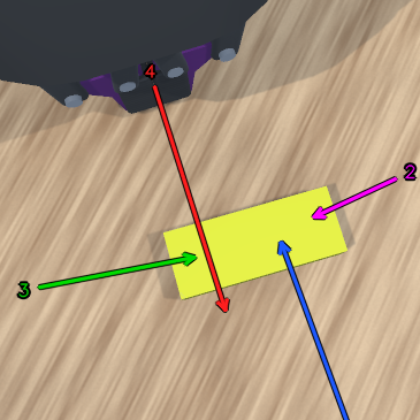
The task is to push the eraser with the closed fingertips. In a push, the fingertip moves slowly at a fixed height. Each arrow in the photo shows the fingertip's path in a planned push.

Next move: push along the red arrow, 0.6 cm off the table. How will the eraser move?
It slides, and turns counterclockwise by about 55° (seen from above).
